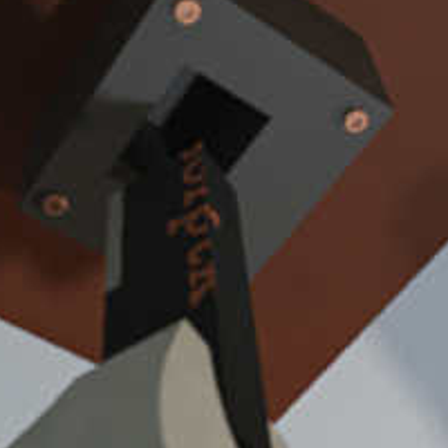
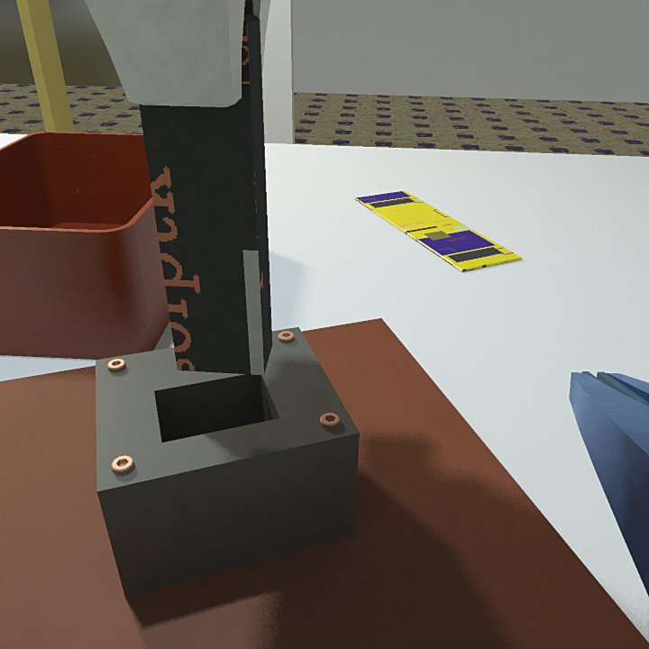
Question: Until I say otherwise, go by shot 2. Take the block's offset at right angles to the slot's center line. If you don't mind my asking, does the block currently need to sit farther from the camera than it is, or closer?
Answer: farther
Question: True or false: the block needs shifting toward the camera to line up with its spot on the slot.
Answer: False
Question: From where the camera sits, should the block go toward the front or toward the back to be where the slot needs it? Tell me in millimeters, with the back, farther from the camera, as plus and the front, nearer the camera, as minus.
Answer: +1.1 mm
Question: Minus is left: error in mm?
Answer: 3.8 mm
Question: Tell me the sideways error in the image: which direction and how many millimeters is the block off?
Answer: Right, 3.8 mm
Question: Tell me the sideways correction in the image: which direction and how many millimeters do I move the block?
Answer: Left, 3.8 mm
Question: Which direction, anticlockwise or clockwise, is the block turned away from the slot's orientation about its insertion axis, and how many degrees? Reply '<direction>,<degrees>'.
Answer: clockwise,23
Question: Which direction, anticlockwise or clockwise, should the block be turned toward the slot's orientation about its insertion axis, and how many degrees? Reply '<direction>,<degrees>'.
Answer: anticlockwise,23
